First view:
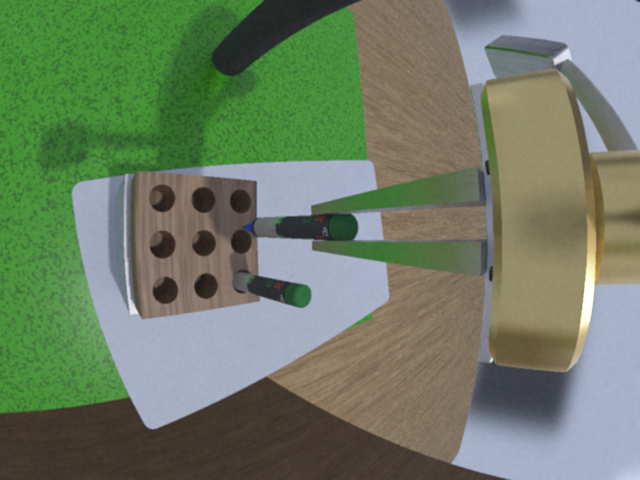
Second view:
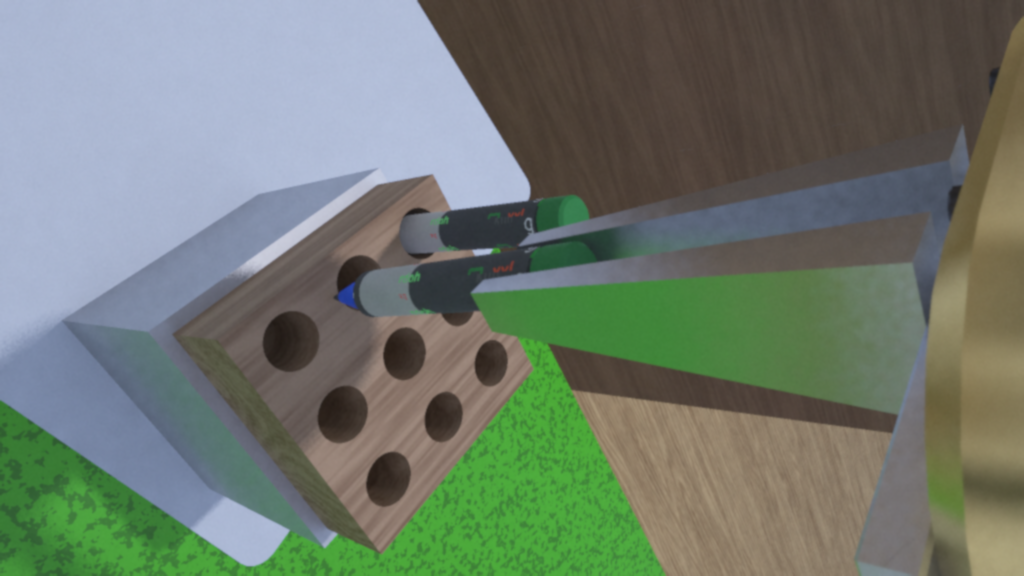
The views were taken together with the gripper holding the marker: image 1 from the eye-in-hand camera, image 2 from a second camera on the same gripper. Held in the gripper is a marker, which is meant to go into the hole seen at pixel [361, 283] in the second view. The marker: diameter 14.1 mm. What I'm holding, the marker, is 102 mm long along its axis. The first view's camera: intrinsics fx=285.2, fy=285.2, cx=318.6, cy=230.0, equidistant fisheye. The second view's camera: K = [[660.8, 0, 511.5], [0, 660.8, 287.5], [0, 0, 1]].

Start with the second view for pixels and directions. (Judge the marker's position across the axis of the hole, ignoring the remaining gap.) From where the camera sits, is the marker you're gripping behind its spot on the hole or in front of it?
In front
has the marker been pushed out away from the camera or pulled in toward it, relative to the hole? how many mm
pulled in toward the camera, 10.0 mm
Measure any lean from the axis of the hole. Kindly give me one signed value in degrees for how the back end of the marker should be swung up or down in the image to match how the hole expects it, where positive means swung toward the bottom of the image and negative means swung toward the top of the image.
+4°
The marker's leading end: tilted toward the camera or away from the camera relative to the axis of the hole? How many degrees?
Away, 1 degree
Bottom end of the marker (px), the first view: (243, 227)
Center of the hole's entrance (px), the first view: (241, 241)
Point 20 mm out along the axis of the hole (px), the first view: (254, 242)
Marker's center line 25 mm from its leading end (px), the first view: (262, 227)
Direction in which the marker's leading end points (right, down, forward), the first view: [-0.74, -0.01, 0.68]
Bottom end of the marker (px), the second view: (335, 297)
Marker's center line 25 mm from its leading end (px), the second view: (379, 293)
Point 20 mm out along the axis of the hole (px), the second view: (397, 282)
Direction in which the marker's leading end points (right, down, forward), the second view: [-0.71, 0.06, 0.70]
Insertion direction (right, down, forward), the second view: [-0.72, 0.00, 0.69]
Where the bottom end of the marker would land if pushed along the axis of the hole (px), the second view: (335, 297)
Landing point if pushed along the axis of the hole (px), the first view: (243, 227)
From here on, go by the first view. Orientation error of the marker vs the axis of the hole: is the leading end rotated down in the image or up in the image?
Up
